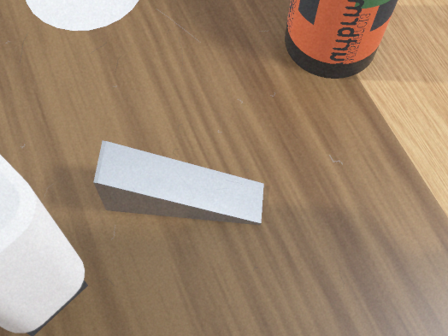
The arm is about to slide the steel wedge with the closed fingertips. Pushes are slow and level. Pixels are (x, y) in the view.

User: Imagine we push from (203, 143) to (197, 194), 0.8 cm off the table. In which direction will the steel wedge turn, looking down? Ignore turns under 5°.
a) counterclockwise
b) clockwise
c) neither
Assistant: b
